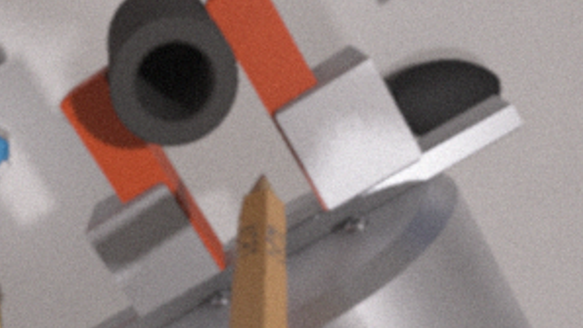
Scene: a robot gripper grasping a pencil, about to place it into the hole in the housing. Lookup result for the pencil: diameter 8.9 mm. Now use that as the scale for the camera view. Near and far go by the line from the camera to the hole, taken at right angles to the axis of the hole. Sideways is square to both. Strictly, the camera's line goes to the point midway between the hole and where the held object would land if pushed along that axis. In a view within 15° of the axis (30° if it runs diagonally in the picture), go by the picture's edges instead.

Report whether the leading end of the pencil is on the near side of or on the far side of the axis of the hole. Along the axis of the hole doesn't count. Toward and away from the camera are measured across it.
far side
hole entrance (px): (174, 83)
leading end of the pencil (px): (262, 175)
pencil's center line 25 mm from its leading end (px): (260, 227)
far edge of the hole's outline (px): (188, 119)
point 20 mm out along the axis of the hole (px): (182, 111)
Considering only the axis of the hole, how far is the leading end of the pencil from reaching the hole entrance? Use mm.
Unclear when looking along the axis: roughly 0 to 11 mm. A look from the side would help.
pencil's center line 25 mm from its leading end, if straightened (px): (284, 221)
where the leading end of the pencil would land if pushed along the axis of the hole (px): (262, 175)
